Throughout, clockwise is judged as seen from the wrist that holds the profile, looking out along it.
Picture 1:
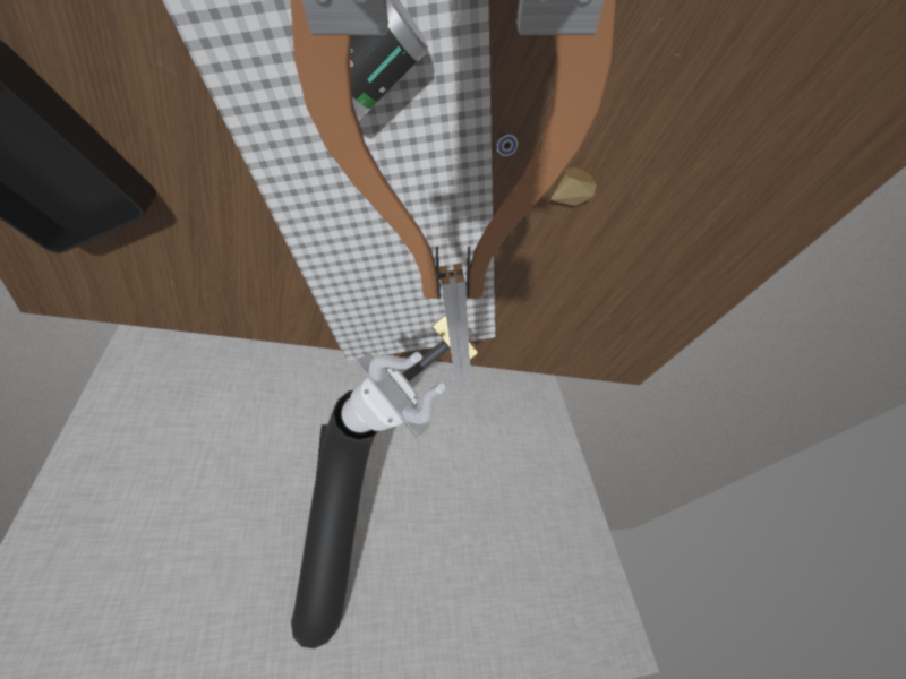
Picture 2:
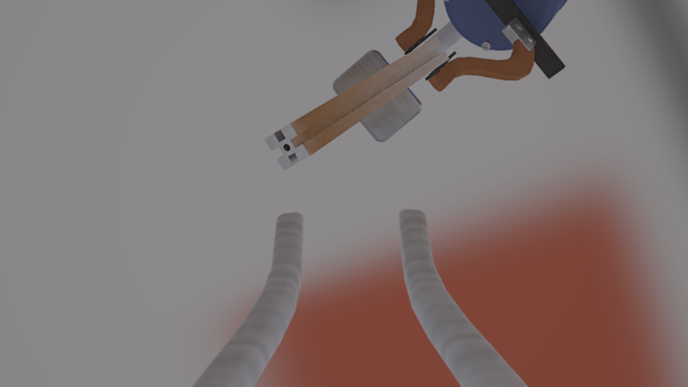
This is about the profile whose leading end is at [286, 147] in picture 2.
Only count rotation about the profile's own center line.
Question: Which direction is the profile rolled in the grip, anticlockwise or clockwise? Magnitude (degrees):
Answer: 9 deg anticlockwise
